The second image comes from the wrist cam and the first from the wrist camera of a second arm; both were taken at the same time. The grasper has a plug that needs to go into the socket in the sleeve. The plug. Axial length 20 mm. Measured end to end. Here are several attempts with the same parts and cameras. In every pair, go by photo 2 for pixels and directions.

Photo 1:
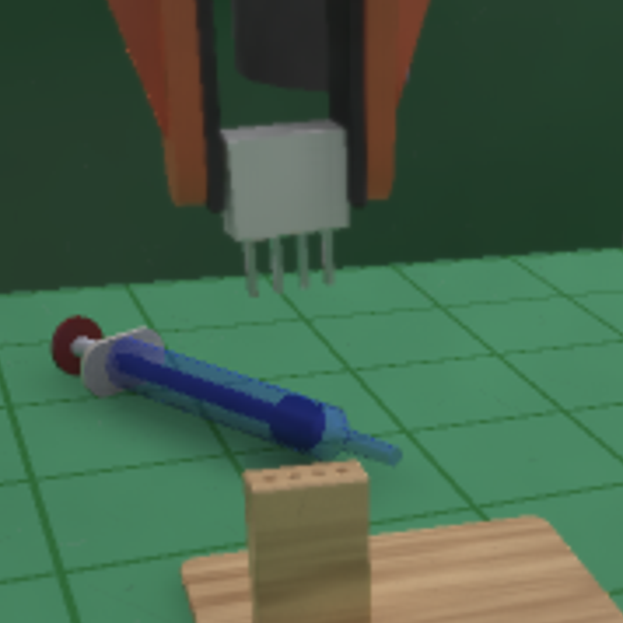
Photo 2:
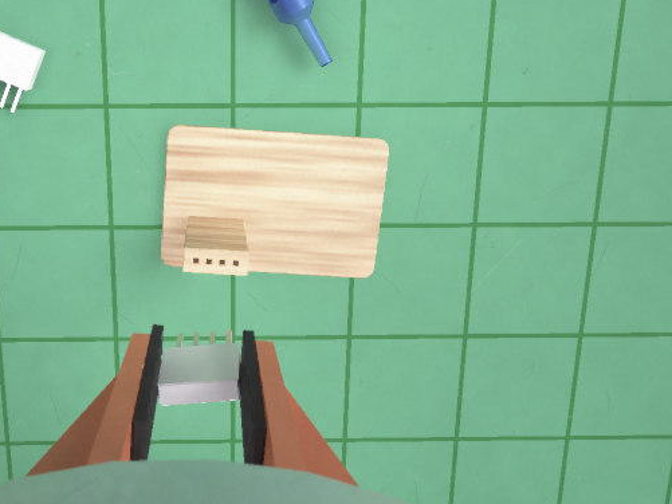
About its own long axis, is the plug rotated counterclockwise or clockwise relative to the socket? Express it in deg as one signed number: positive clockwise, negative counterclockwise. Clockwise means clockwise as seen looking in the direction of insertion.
-10
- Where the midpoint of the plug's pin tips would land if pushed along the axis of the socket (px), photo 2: (206, 279)

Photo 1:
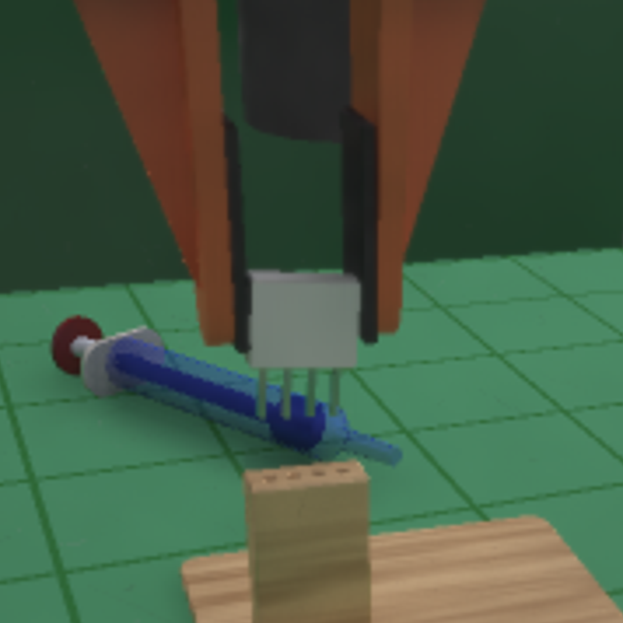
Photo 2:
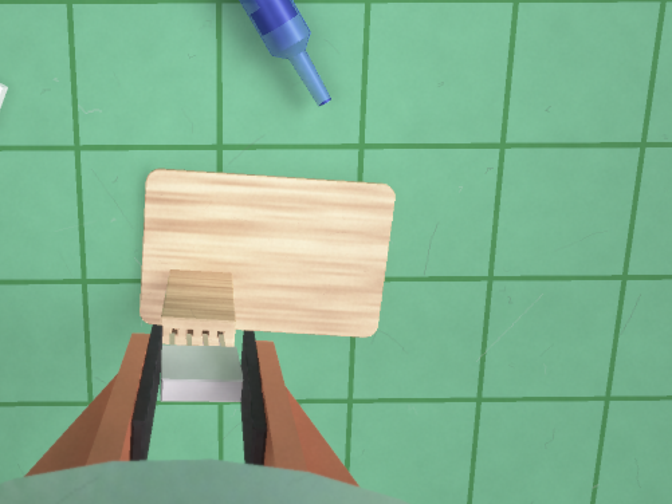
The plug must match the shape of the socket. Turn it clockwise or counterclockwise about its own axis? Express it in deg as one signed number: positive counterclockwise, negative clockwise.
0
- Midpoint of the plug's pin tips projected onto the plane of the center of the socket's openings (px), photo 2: (197, 319)
